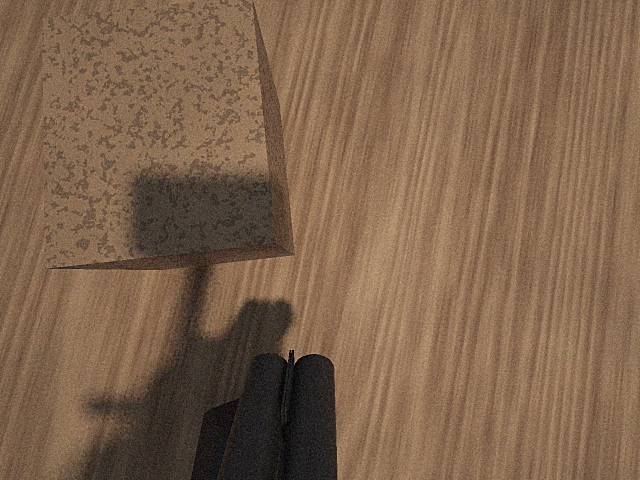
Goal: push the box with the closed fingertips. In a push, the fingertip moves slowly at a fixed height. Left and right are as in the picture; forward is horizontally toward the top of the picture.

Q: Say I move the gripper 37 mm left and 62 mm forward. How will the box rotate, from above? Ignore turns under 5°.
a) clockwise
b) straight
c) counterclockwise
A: b

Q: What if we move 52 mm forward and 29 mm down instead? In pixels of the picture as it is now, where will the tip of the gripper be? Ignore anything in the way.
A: (299, 233)

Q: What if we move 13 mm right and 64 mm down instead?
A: (327, 332)

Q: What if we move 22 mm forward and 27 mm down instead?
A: (299, 297)

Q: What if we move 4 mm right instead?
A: (304, 368)

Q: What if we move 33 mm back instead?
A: (291, 468)

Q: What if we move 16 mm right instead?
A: (338, 368)

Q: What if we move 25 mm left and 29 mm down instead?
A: (244, 347)
